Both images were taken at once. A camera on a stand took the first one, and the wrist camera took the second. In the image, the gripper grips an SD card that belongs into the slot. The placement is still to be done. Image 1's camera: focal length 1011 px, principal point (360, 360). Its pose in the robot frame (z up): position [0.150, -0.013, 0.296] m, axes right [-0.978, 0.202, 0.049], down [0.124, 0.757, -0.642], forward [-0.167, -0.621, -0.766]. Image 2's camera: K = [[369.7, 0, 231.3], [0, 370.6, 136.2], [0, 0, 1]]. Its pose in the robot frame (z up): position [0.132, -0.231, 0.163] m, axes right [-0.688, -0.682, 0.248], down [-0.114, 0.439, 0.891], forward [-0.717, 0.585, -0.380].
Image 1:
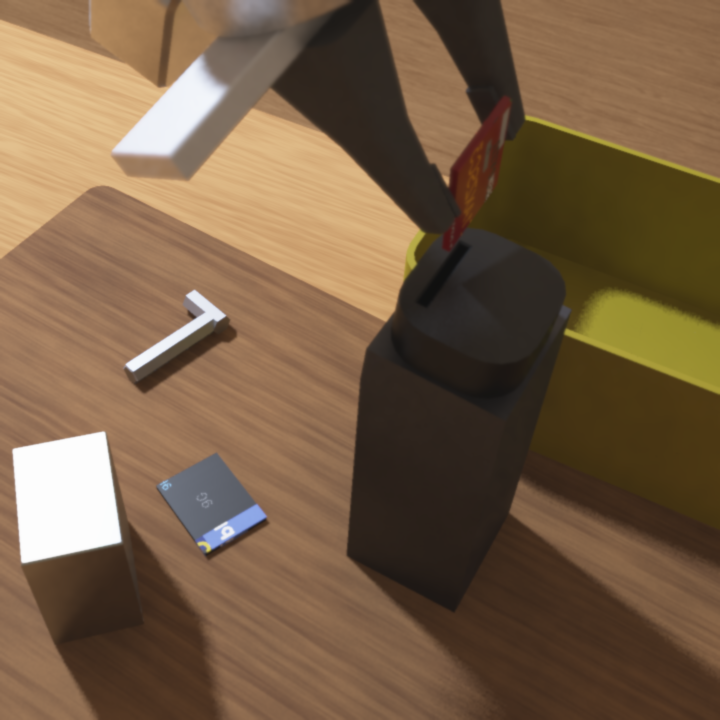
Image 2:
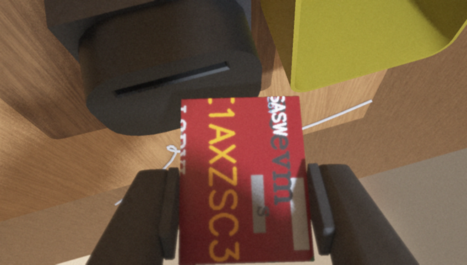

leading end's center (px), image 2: (240, 99)
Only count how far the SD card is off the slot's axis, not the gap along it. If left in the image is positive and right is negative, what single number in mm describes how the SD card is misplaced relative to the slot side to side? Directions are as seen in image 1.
-2 mm
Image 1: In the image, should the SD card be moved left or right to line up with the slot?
Left
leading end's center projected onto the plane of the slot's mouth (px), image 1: (462, 241)
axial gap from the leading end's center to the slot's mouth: 9 mm
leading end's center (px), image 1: (469, 216)
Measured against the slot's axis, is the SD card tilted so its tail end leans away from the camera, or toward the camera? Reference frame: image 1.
toward
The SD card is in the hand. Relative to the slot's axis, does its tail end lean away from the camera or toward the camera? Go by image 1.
toward
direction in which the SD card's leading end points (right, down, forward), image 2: [-0.03, -0.95, 0.32]
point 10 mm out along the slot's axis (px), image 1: (451, 245)
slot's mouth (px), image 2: (171, 79)
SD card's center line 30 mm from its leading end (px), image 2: (245, 251)
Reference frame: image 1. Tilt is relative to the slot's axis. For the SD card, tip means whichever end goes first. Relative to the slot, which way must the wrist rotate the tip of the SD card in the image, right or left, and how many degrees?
Left, 4 degrees
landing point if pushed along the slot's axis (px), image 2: (229, 62)
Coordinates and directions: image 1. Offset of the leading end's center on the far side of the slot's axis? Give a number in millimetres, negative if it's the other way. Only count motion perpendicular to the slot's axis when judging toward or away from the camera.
13
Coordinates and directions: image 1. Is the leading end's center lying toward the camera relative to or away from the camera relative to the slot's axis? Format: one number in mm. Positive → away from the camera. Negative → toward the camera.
13
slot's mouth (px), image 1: (444, 273)
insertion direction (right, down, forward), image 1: [-0.12, 0.61, 0.79]
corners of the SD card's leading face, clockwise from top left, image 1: (489, 181), (497, 184), (449, 252), (441, 248)
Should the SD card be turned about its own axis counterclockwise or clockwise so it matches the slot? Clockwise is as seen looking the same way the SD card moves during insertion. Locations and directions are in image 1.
counterclockwise
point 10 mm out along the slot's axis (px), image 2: (181, 122)
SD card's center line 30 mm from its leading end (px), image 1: (481, 138)
